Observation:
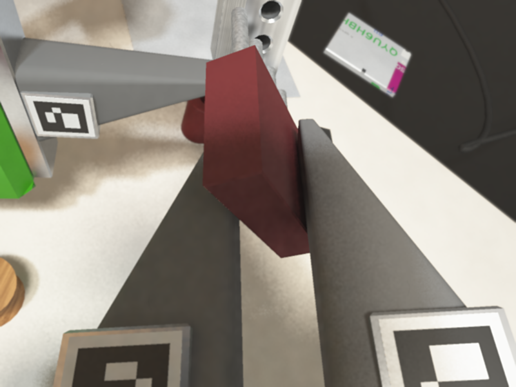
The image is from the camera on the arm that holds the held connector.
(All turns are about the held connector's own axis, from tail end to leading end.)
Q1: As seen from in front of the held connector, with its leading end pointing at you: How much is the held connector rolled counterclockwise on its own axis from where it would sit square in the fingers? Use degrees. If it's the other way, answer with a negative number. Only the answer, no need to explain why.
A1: -19
